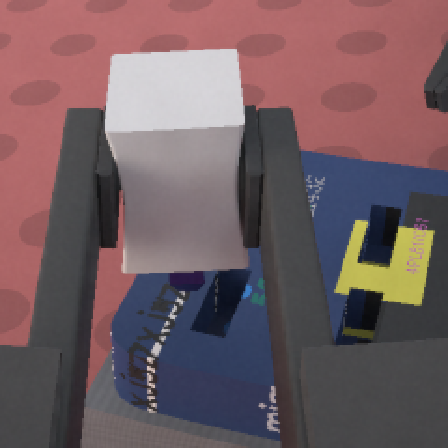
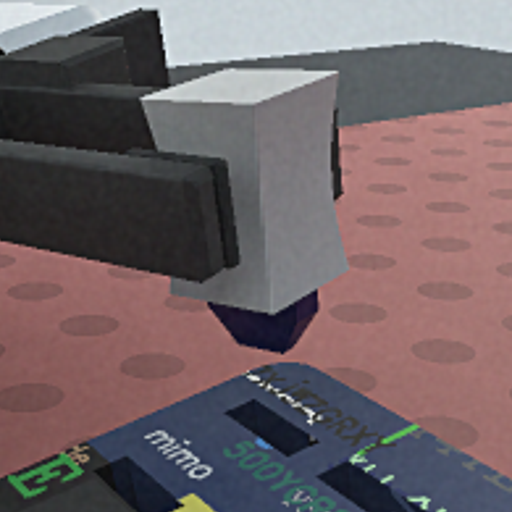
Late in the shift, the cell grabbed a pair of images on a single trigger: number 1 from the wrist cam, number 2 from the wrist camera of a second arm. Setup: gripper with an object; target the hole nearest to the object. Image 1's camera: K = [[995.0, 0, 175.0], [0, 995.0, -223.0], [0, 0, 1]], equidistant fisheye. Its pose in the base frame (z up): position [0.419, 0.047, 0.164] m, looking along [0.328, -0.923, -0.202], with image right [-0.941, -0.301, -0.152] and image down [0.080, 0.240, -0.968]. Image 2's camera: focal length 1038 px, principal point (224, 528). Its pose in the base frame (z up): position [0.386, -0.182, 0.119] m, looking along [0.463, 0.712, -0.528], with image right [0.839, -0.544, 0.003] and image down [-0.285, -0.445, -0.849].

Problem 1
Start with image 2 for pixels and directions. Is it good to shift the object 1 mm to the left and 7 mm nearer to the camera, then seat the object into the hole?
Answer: No. Tilt the object's tail end 4 degrees nearer to the camera, pivoting on its tip. Twist it 18 degrees clockwise, as seen from its tail end. Then make that move, and push it straight in.
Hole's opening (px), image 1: (222, 299)
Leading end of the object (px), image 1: (188, 273)
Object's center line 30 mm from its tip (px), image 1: (176, 122)
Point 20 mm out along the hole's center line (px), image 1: (225, 209)
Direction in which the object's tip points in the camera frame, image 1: [0.06, 0.96, 0.28]
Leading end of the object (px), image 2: (265, 346)
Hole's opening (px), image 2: (270, 426)
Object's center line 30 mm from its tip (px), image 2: (244, 132)
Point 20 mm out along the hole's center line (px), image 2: (254, 300)
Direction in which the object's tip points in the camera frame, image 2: [0.12, 0.83, 0.54]
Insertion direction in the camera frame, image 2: [0.13, 0.79, 0.59]
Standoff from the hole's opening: 10 mm
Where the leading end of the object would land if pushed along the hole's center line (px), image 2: (272, 403)
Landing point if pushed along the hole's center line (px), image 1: (188, 315)
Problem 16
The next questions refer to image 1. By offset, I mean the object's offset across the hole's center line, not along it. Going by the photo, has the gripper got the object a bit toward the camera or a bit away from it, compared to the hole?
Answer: A bit toward the camera, 4 mm.
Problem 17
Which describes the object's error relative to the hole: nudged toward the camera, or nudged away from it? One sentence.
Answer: It's nudged toward the camera.
